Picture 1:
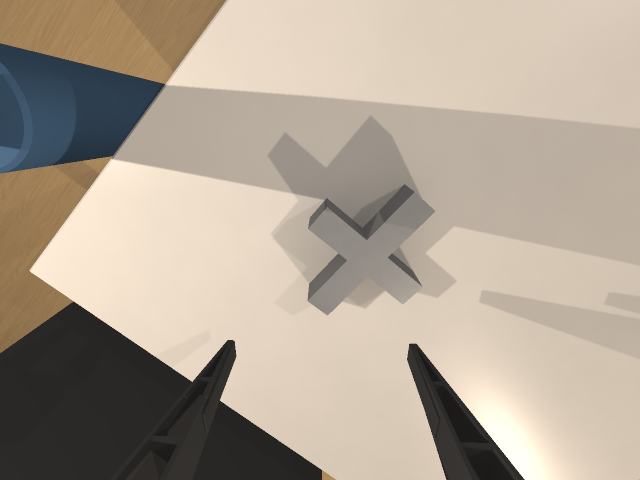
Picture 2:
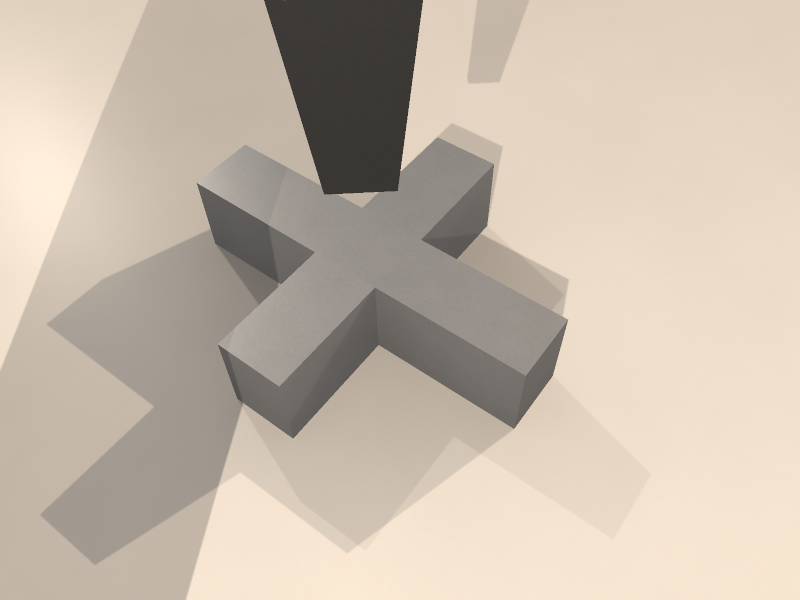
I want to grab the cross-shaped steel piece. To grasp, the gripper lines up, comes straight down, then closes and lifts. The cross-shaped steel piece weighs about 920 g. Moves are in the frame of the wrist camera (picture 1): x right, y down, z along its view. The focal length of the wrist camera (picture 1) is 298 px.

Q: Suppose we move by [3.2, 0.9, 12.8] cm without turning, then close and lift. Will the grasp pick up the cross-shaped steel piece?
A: No
